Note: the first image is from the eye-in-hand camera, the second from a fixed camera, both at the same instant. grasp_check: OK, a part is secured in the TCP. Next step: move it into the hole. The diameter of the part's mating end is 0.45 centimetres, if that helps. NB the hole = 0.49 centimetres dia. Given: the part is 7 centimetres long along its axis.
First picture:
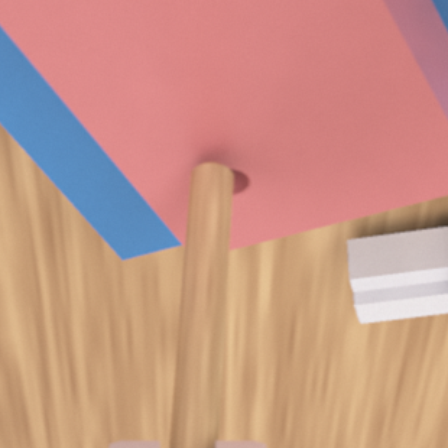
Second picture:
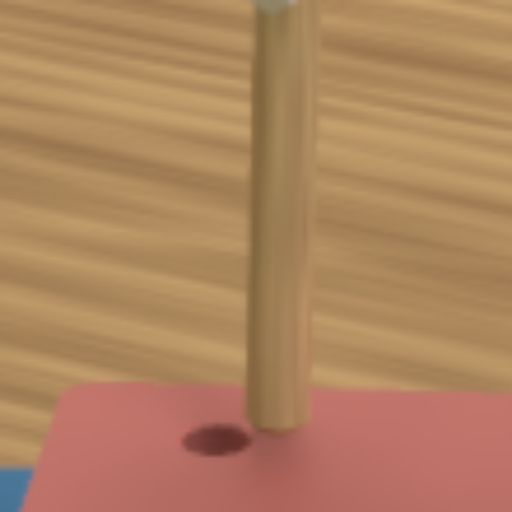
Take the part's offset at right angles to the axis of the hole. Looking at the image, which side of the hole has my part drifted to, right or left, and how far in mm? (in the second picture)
Right, 4.3 mm
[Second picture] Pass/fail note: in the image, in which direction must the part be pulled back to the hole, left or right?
Left
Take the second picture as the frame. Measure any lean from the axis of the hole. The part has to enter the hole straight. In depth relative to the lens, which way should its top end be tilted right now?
Toward the lens
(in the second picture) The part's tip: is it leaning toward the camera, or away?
toward
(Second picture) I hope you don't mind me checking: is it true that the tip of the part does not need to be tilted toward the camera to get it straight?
Yes
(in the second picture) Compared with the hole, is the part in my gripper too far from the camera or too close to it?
It's too close to the camera.
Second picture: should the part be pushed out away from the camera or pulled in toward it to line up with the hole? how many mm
pushed out away from the camera, 0.8 mm
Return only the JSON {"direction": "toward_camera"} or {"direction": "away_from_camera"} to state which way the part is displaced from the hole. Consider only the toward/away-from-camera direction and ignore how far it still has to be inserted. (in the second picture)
{"direction": "toward_camera"}
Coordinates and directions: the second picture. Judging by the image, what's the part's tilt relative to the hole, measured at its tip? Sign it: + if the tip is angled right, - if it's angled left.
-2°
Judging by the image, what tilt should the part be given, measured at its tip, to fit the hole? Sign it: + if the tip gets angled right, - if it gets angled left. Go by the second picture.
2°
